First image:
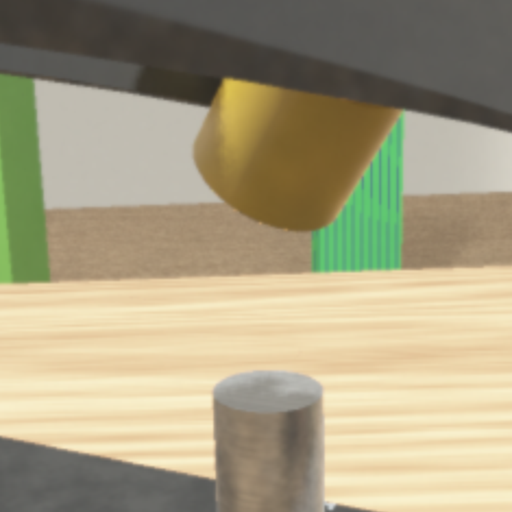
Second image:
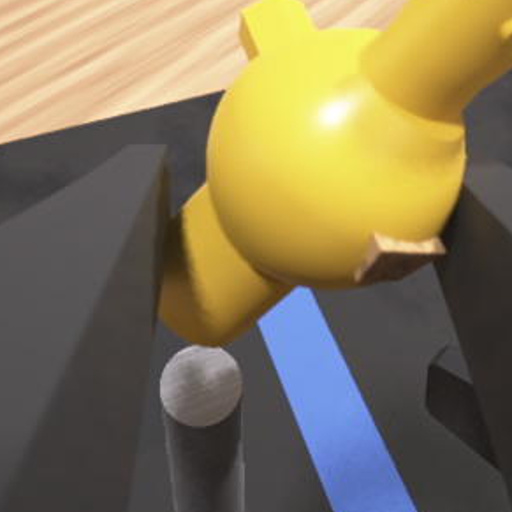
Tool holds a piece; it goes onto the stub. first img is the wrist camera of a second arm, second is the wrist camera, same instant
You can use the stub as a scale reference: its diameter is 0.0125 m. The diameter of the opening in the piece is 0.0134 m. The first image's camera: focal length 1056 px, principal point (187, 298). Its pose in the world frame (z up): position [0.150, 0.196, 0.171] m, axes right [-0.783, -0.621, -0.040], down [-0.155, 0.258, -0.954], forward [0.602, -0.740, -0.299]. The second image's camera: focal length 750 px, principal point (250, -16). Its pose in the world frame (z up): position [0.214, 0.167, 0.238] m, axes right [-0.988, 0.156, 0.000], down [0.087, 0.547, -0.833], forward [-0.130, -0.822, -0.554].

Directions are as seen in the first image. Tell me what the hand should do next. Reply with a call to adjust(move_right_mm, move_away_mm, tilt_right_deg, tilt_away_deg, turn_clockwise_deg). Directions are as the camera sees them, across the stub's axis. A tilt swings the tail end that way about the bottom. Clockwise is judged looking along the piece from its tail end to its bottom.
adjust(-0.3, 0.0, -25, 25, 0)
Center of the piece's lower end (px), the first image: (266, 177)
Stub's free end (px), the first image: (267, 390)
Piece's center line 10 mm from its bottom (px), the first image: (308, 101)
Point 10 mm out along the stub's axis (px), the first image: (266, 305)
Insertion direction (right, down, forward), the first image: [0.04, 0.95, 0.30]
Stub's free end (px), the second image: (201, 383)
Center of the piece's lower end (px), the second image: (196, 285)
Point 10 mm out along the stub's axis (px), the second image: (198, 346)
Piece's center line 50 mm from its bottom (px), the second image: (455, 38)
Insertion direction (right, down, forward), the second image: [0.00, 0.83, 0.55]
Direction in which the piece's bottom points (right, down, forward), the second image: [-0.57, 0.69, 0.44]
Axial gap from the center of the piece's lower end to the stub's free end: 24.1 mm
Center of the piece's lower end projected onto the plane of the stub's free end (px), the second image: (202, 382)
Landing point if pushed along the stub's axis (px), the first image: (270, 390)

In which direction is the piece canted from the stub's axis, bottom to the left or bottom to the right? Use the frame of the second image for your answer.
Left
